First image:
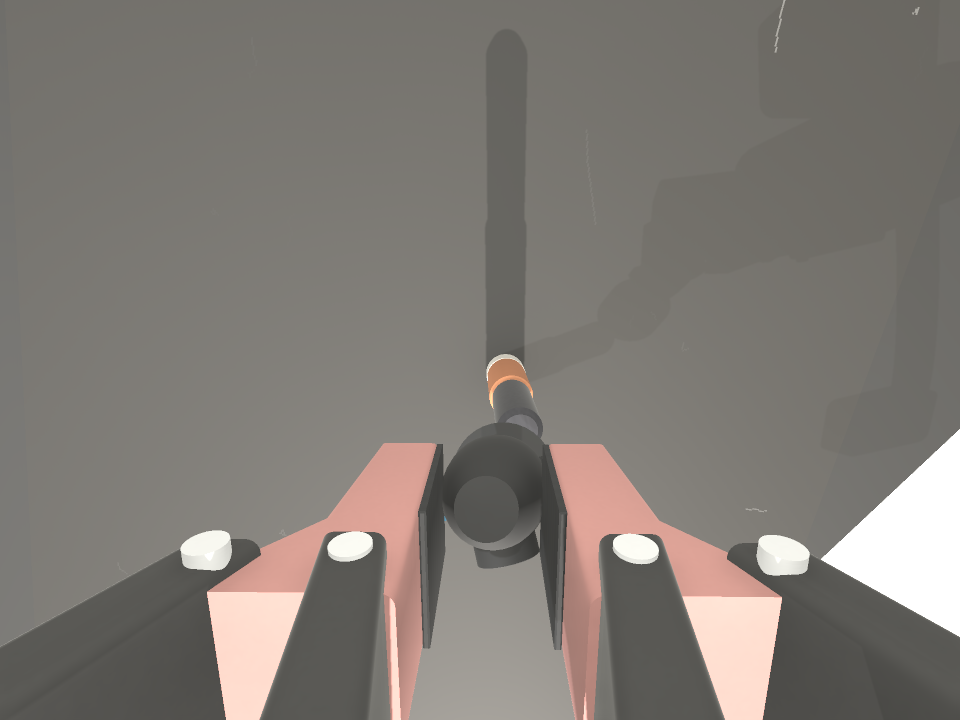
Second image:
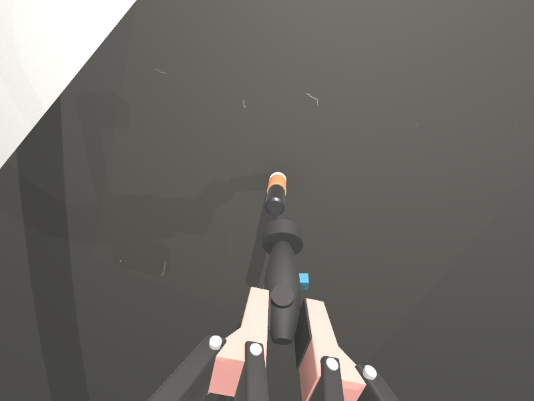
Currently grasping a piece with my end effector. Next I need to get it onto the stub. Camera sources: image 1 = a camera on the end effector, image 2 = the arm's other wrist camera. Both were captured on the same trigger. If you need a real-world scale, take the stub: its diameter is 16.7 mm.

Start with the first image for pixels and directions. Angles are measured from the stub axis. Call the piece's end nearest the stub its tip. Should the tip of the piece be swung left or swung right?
It should be swung left.
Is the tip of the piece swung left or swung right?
It's swung right.
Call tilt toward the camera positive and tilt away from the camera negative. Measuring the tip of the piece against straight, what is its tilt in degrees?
-22°
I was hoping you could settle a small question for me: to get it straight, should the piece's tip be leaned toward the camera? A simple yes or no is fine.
Yes
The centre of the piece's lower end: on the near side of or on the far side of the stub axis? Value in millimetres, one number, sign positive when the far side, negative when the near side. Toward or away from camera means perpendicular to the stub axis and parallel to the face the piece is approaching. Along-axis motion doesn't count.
-3.5
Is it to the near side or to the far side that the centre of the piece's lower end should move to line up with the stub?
far side
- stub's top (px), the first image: [520, 431]
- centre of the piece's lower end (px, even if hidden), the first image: [504, 470]
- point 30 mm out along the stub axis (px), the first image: [529, 470]
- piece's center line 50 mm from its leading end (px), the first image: [493, 493]
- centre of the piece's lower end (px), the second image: [282, 232]
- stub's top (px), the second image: [274, 207]
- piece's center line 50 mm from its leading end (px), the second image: [282, 304]
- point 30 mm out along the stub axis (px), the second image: [272, 224]
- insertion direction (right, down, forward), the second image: [0.07, -0.36, 0.93]
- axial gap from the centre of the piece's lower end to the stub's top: 34.2 mm
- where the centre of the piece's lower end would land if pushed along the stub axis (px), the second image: [283, 212]
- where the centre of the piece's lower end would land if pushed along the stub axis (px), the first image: [498, 426]
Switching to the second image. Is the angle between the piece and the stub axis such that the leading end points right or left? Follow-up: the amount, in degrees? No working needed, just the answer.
left, 2°
